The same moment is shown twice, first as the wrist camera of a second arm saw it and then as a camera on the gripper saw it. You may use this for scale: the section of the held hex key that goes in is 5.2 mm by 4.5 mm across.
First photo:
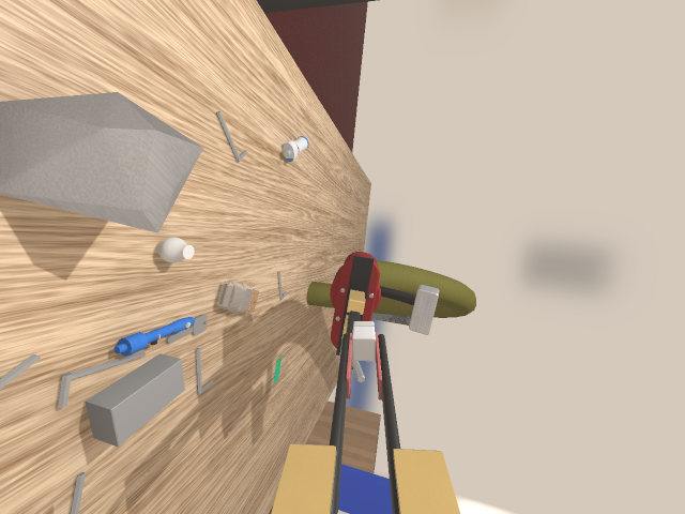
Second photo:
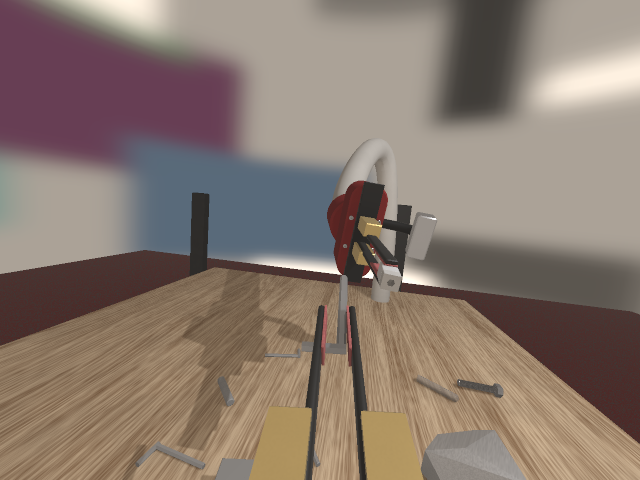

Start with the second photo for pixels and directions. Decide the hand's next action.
Swing the held hex key's rear end 14° nearer to the camera, pivoting on its tip. Roll it 10° clockwise, as seen from its rear end. Move the held hex key 31.4 mm to the right and 9.7 mm further from the camera. Then push it straight in.
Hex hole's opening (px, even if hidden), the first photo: (363, 331)
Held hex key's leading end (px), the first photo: (361, 379)
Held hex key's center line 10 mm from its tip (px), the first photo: (357, 370)
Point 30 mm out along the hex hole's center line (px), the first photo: (363, 315)
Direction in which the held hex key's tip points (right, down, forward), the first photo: [0.16, 0.16, -0.97]
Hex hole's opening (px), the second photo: (390, 282)
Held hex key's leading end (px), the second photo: (343, 277)
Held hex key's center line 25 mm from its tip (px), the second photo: (342, 303)
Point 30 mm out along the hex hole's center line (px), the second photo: (398, 305)
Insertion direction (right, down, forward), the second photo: [0.12, -0.28, 0.95]
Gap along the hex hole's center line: 4.0 mm
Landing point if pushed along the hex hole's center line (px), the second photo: (344, 275)
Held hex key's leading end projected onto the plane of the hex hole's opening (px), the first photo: (361, 383)
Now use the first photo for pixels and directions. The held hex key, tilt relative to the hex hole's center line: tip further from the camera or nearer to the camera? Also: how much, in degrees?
3° further
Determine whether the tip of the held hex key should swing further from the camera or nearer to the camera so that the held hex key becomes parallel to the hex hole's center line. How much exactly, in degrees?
3° nearer
